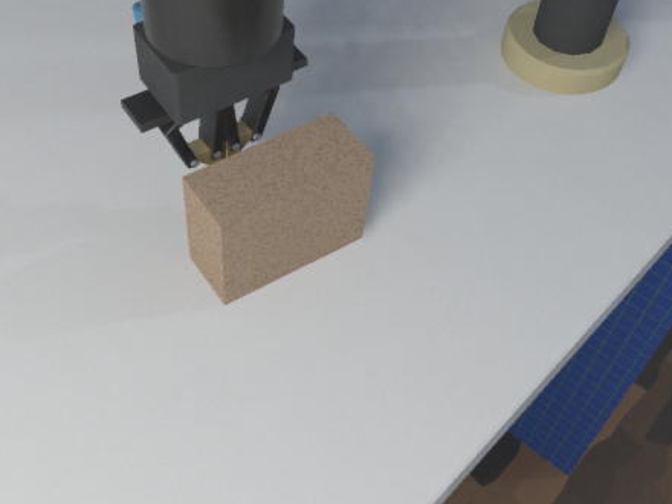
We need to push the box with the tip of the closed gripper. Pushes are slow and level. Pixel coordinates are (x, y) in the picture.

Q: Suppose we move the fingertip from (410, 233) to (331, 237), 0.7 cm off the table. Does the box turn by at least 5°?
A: Yes.
